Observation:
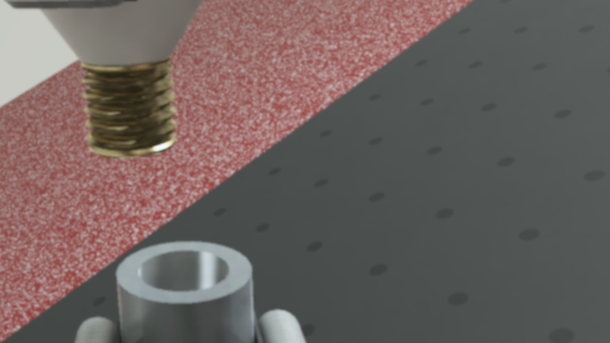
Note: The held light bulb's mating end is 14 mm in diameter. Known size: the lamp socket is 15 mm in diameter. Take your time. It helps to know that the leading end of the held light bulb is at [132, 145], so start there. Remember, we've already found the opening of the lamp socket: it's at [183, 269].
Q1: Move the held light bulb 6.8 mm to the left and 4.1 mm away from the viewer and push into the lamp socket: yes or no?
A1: No. That move goes the wrong way. Shift the held light bulb 6.8 mm to the right and 4.1 mm away from the viewer. Then slide it straight in.
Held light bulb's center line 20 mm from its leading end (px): [123, 15]
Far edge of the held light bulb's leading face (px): [132, 132]
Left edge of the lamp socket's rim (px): [138, 272]
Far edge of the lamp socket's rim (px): [181, 250]
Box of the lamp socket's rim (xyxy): [138, 250, 229, 291]
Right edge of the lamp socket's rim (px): [229, 267]
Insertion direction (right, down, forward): [0.07, 0.97, 0.23]
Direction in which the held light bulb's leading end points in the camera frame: [0.07, 0.97, 0.23]
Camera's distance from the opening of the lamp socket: 13.6 cm
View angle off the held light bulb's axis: 73°
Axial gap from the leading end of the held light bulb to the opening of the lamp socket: 23.2 mm
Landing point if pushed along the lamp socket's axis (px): [142, 283]
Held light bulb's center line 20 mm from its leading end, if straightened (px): [123, 15]
